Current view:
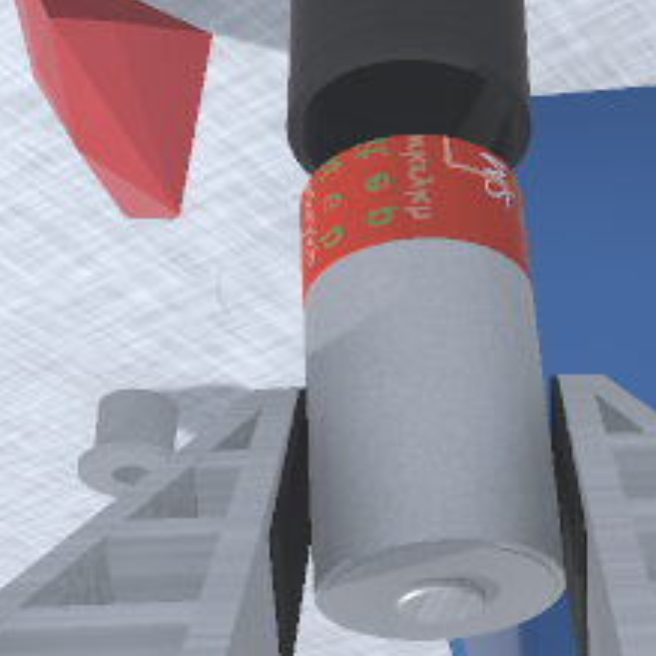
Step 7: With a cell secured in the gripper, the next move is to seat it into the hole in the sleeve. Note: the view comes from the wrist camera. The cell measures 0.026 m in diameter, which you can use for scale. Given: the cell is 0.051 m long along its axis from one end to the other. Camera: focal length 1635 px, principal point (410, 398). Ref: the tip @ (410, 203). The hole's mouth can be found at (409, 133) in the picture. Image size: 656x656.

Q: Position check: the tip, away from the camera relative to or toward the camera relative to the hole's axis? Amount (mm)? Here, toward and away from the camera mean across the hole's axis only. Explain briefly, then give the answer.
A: Tip at (410, 203), hole at (409, 133)
Gap along the axis ≈ 10.3 mm
Pushed straight in, it lands at (409, 134)
Its miss has a component of 0.6 px away from the camera
Scale that way ≈ 5.29 px/mm
Offset = 0.6 / 5.29 = 0.1 mm
Answer: 0.1 mm away
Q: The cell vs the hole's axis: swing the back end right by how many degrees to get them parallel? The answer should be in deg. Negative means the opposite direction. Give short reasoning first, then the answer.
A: Tip at (410, 203)
50 mm back along its center line: (440, 595)
If it were straight, that would be at (414, 596)
The difference has a component of 26.3 px right
At about 9.77 px/mm, that's 26.3 / 9.77 = 2.7 mm
Its back end leans asin(2.7 / 50) = 3° that way, so its tip points left
Answer: -3
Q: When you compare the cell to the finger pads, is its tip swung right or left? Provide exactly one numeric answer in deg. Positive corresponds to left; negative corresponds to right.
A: 2
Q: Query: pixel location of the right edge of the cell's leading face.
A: (519, 197)
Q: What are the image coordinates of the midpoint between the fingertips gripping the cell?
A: (431, 440)
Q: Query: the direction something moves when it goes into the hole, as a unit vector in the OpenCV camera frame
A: [-0.01, -0.87, 0.50]
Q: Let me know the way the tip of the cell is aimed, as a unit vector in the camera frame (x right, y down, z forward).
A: [-0.06, -0.86, 0.50]
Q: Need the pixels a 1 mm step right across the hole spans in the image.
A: 8.3
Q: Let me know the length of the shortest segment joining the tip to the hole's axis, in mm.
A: 0.1
